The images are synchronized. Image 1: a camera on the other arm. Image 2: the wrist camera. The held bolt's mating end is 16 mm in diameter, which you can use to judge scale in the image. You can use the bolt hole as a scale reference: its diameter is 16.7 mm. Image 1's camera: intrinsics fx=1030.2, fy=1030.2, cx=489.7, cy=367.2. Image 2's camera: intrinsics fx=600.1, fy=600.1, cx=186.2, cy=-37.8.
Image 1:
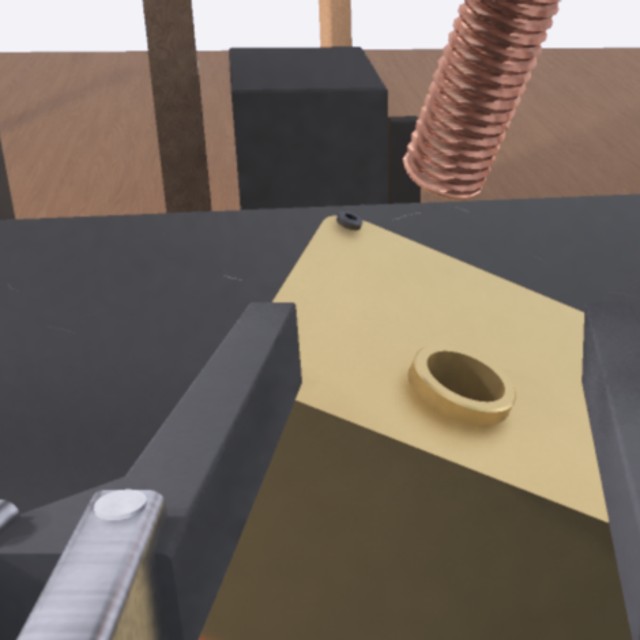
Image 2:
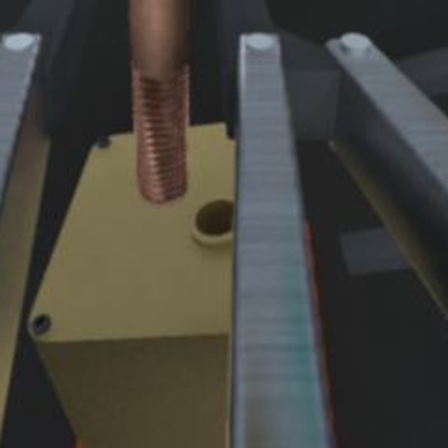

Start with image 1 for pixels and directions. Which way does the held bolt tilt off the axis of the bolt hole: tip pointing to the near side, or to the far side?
Far side
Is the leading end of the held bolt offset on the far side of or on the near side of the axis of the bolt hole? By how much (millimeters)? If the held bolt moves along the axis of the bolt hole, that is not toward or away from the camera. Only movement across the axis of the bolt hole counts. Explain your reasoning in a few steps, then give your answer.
Image 1: tip at [442, 175], bolt hole at [466, 375]
Image 2: tip at [162, 188], bolt hole at [217, 217]
Let g be the gap along the axis, d the offset away from image 1's camera, and s the offset to the right in image 1
s ≈ -19.7 mm
In image 1 it looks 32.2 mm out along the axis: 0.88 g + 0.47 d + 0.03 s = 32.2
In image 2 it looks -14.1 mm across the axis (right is positive): -0.95 d + 0.31 s = -14.1
Solving: g = 32.8 mm, d = 8.4 mm
Final answer: Far side, 8.4 mm
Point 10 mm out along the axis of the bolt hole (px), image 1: [485, 334]
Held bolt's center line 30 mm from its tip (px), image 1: [498, 32]
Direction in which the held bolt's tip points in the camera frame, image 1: [-0.35, 0.69, 0.64]
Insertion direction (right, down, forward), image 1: [-0.39, 0.80, 0.46]
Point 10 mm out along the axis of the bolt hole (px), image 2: [212, 195]
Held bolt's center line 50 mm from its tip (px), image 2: [159, 49]
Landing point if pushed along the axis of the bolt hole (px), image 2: [185, 265]
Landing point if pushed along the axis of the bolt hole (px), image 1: [383, 317]
